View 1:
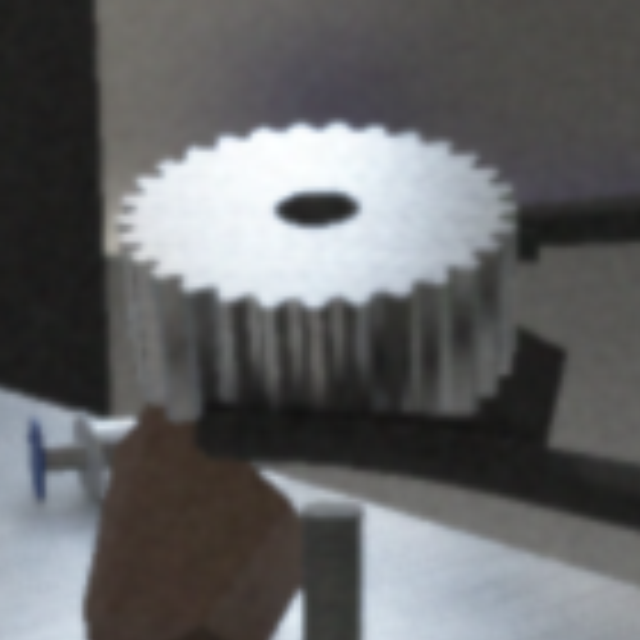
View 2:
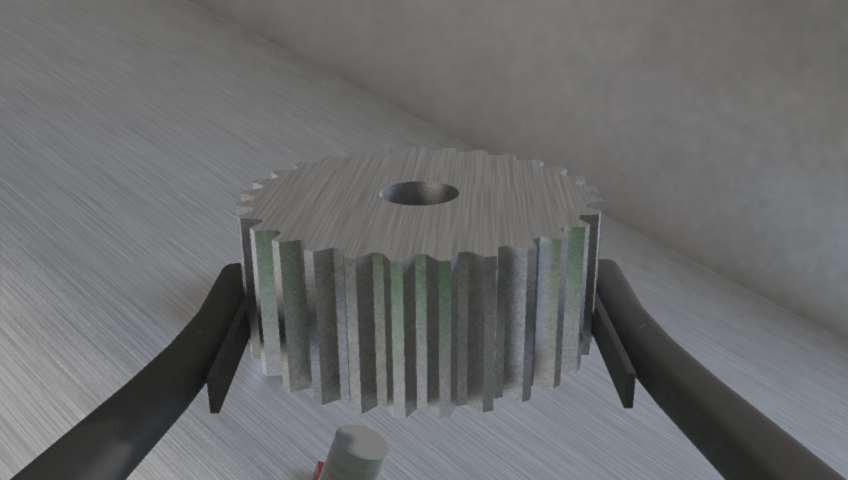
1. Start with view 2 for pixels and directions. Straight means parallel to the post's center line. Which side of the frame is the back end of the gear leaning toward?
Left
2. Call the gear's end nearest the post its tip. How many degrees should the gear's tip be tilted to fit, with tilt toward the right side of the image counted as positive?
-19.3°
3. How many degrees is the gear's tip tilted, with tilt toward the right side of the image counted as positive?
19.3°
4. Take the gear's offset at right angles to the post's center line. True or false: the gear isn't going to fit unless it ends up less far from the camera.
True
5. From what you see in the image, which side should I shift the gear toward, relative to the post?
The left
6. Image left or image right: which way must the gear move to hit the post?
Image left
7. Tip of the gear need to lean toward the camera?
Yes
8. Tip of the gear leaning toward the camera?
No
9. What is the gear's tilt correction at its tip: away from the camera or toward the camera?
The tip needs 4.2° toward the camera.
